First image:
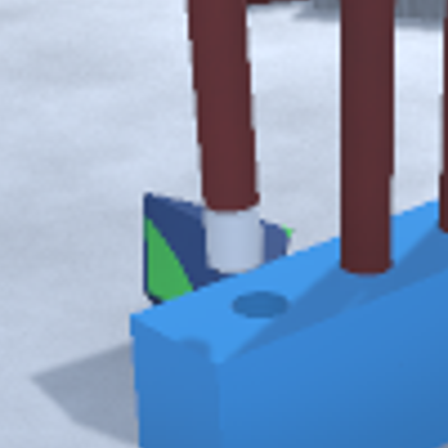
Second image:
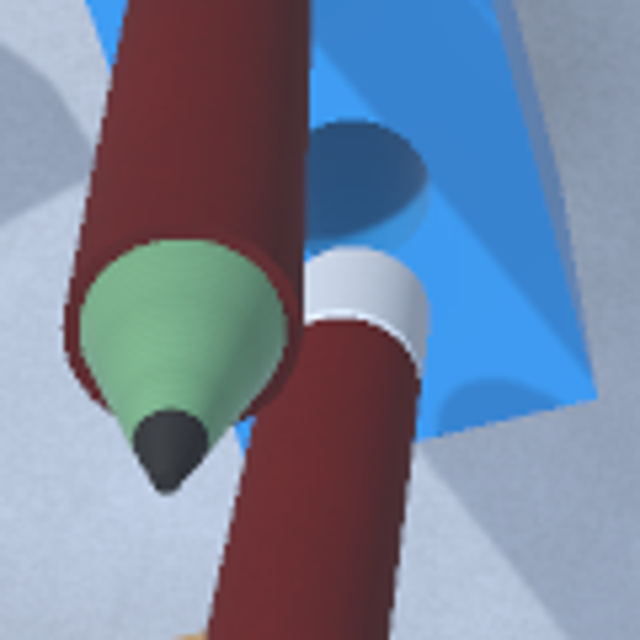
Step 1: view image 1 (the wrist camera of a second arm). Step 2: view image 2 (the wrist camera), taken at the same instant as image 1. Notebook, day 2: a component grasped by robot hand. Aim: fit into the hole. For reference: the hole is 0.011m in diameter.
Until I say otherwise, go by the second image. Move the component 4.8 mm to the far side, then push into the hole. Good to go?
No. That move goes the wrong way. Tilt the component's tail end 5 degrees right, pivoting on its leading end. Move the component 4.8 mm to the near side. Then push it straight in.

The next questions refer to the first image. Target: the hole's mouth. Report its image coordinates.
(260, 304)

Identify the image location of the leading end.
(235, 265)

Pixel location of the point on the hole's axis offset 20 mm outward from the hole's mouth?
(257, 204)

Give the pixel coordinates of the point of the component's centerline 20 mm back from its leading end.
(227, 158)

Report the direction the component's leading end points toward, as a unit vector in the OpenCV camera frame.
[0.04, 0.87, 0.50]

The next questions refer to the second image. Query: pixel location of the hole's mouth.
(350, 192)

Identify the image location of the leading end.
(355, 308)

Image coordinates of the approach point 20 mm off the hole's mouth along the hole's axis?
(350, 313)

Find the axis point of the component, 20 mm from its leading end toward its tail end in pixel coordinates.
(331, 445)

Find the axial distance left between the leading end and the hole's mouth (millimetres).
9.1 mm

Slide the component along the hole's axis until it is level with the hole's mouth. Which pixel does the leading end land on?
(355, 253)

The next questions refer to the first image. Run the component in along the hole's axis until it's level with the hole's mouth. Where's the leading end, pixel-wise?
(237, 311)

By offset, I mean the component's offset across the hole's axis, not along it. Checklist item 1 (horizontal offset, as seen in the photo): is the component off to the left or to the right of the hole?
Left

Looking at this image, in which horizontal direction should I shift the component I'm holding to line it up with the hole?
To the right.

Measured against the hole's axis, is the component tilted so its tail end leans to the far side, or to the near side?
far side
